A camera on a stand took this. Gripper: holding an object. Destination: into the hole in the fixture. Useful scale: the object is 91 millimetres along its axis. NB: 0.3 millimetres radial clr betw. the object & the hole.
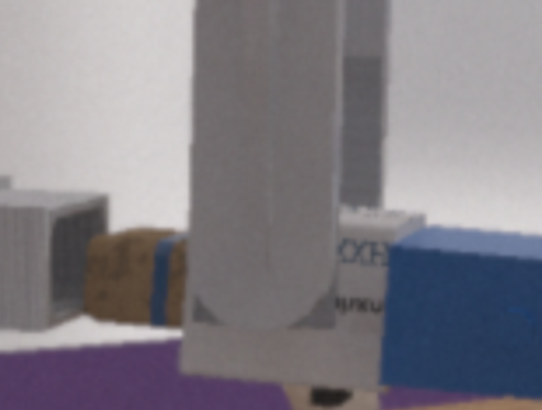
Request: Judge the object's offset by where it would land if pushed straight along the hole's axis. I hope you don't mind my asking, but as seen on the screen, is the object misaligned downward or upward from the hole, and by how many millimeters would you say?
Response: Downward, 2 mm
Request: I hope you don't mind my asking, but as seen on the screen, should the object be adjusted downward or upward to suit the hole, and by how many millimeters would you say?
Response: Upward, 2 mm
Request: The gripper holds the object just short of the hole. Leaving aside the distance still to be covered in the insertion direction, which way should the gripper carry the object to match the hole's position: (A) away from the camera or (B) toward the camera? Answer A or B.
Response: B
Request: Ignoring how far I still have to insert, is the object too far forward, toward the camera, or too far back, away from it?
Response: It's too far back.
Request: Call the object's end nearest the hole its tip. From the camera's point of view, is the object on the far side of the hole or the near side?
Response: The far side
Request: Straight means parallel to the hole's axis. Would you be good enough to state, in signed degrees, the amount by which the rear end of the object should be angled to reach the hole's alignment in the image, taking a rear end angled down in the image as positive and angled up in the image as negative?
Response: -3°
